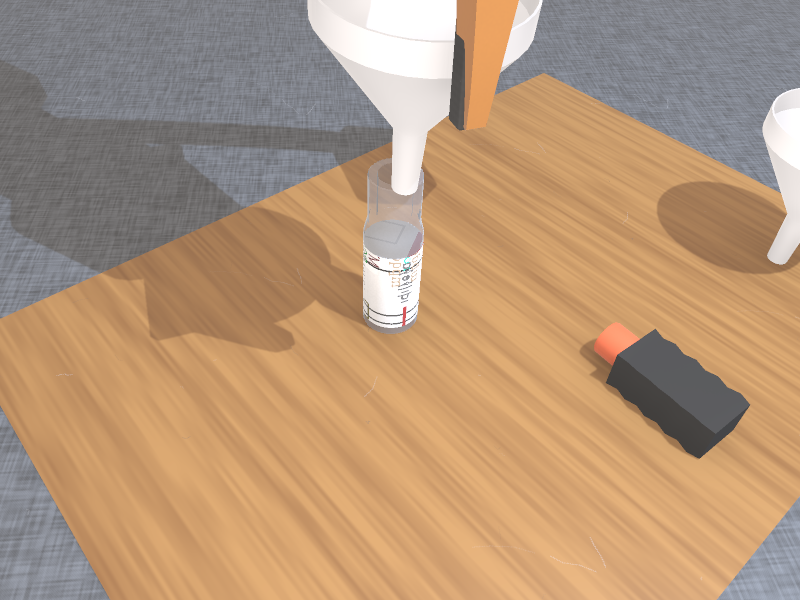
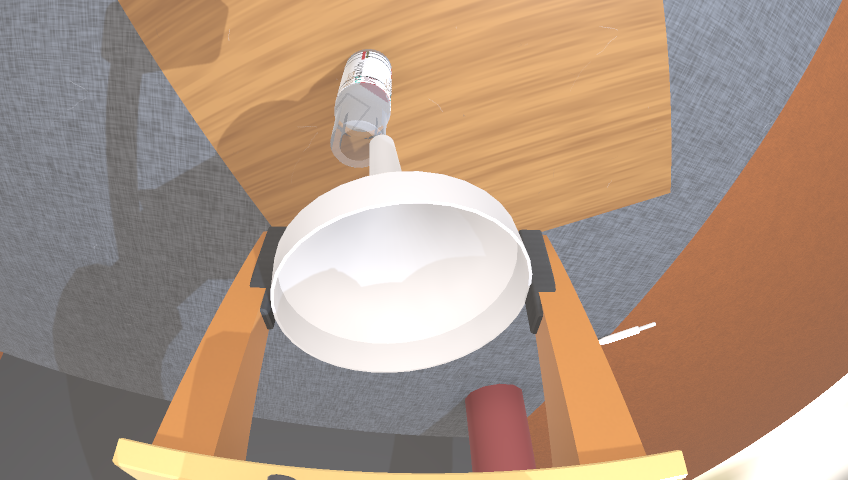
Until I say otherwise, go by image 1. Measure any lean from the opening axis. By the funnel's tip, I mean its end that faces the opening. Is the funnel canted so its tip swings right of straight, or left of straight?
Left
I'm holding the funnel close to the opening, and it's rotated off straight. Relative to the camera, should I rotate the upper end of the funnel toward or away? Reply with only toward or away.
away
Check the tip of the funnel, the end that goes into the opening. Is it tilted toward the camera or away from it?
Away from it
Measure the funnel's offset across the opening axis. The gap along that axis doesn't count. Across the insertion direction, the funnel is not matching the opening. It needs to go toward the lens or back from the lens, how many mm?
Back from the lens, 8.2 mm.
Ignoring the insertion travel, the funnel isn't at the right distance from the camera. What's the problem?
It's too close to the camera.
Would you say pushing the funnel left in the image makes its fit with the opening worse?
No
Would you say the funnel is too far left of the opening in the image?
No
